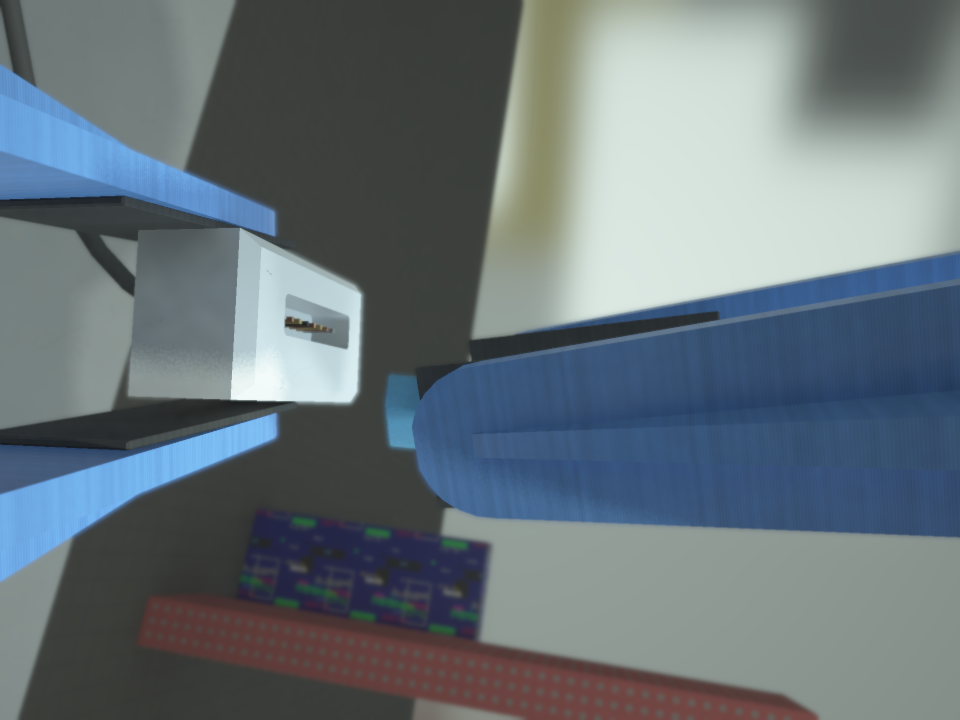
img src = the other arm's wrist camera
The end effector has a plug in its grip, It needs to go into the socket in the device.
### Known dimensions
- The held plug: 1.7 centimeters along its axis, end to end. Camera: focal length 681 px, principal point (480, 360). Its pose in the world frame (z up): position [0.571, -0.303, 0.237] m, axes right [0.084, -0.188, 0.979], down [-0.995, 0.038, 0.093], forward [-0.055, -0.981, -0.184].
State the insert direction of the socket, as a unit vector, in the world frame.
[-0.08, 0.01, -1.00]
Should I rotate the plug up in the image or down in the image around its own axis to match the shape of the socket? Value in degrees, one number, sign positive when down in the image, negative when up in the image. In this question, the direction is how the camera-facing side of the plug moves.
16.5
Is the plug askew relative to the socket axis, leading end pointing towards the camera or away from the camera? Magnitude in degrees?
Towards, 14.4°
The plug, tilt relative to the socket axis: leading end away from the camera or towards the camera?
Towards
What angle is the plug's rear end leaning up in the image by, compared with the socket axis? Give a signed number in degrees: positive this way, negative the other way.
-4.7
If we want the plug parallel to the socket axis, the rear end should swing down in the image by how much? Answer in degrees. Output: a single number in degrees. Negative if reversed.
-4.7
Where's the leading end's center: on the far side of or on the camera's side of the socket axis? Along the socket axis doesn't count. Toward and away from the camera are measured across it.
Camera's side
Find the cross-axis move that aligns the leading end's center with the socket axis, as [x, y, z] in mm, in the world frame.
[13.0, -1.9, -1.0]
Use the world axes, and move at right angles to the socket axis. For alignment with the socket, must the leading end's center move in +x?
Yes
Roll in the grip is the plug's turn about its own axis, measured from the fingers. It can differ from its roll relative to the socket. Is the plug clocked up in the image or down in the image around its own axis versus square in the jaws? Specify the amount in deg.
Up, 33.4°
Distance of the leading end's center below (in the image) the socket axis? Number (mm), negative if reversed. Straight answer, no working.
13.1
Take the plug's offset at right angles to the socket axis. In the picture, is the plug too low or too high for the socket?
It's too low in the picture.
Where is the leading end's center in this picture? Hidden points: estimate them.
(388, 413)
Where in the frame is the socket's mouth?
(320, 324)
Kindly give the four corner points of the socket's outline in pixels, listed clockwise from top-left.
(285, 292), (349, 316), (348, 349), (283, 334)
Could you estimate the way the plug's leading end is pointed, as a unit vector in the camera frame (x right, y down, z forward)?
[-0.99, -0.10, -0.07]
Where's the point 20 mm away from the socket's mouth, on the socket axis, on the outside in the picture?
(448, 325)
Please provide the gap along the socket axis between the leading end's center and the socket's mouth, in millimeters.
11.6 mm
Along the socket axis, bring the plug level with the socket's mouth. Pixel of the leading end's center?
(315, 411)
